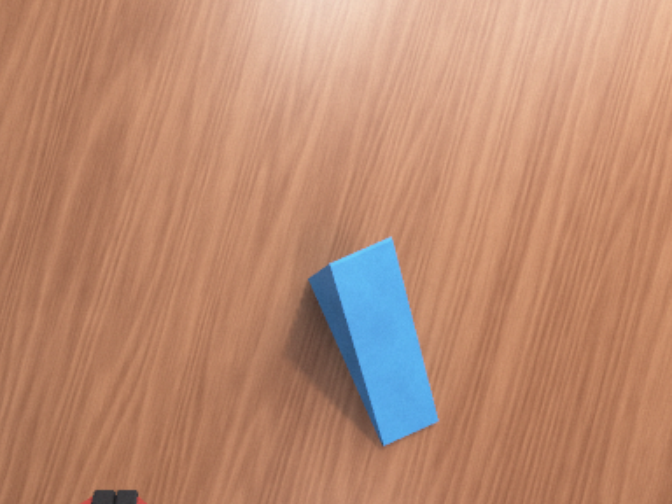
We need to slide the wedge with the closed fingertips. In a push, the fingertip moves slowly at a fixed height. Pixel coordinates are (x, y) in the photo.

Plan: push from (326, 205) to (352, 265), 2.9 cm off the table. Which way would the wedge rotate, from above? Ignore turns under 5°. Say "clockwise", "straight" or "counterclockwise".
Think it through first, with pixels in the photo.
In the photo, it goes mostly down.
The center of mass is at (370, 322). Projected to the push's height, it's at (377, 320).
The push's line passes through the center of mass.
Pushing down, through the center of mass, slides it with almost no turn.
Answer: straight
